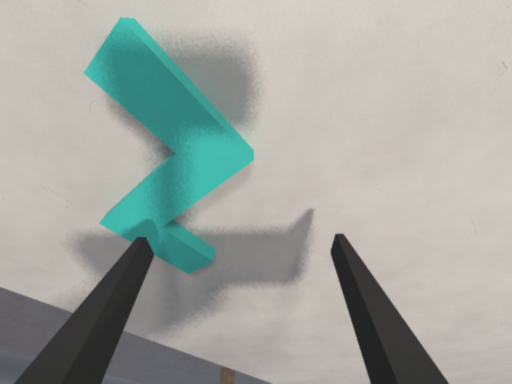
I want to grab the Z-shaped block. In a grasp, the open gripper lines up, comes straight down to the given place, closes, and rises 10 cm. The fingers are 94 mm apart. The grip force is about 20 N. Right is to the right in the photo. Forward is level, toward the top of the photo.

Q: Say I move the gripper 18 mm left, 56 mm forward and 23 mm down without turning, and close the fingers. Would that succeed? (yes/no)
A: yes
